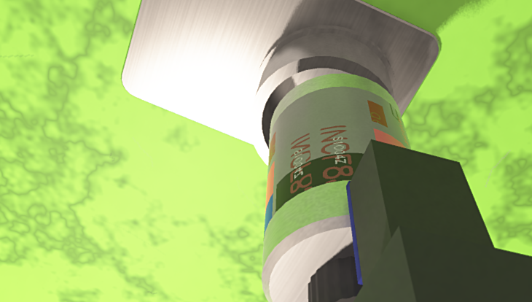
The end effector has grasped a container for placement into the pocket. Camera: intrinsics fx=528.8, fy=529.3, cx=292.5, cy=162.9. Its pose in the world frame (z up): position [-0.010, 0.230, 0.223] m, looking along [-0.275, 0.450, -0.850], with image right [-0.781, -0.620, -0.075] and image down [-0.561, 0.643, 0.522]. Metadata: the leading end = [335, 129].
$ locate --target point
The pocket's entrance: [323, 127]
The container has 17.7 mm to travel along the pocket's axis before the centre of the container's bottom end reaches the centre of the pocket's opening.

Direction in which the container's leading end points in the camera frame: [0.00, -0.61, 0.79]

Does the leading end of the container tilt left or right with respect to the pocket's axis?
Left
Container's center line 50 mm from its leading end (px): [346, 226]
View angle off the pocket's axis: 28 degrees
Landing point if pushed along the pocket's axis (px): [335, 108]
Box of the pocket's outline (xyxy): [261, 68, 385, 179]

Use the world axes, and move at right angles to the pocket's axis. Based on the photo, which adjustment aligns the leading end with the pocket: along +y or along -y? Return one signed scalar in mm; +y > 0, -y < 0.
9.7

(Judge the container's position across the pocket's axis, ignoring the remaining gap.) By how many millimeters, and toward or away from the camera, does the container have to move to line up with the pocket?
8.6 mm away from the camera.

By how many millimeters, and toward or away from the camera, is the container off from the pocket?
8.6 mm toward the camera.

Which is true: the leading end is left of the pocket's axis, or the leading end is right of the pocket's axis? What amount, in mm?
Right, 4.8 mm

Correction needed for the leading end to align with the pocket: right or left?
Left

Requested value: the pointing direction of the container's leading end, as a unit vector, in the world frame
[0.13, -0.04, -0.99]

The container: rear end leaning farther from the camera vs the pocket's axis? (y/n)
Yes

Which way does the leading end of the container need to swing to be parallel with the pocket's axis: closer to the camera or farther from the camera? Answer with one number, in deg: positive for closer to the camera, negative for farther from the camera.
-6

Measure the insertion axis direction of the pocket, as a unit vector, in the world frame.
[0.00, 0.00, -1.00]
